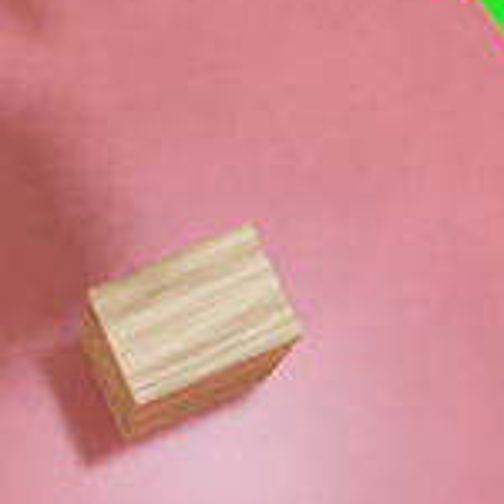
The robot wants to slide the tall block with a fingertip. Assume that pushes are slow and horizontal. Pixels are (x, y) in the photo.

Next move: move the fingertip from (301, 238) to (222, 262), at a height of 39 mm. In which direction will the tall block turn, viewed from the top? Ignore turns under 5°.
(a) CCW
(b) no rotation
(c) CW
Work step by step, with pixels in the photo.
In the photo, it goes mostly left.
The center of mass is at (183, 339).
The push's line passes above the center of mass.
Pushing left, above the center of mass, turns it counterclockwise.
Answer: a
